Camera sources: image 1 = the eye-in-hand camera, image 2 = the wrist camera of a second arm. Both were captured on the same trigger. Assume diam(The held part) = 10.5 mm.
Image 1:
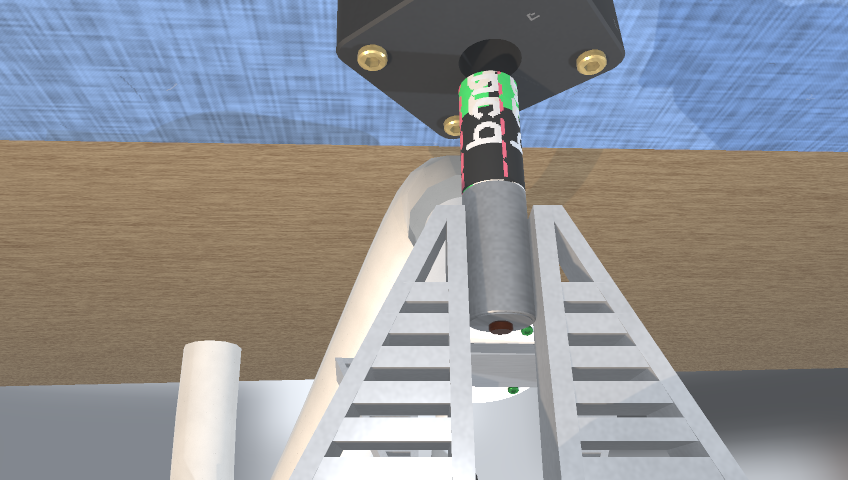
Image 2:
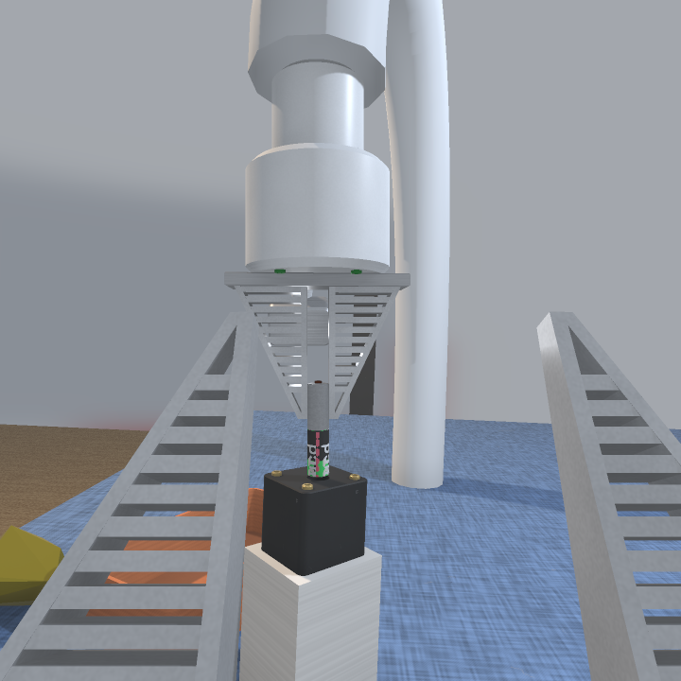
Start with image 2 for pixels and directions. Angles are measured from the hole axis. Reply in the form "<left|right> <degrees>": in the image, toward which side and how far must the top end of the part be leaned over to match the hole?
right 2
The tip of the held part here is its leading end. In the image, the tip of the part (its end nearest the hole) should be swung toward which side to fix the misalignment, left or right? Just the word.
left
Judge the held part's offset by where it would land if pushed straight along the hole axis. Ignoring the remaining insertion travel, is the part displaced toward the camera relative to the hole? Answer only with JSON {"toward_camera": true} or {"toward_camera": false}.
{"toward_camera": true}
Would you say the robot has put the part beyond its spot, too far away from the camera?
No
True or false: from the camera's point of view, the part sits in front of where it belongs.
True
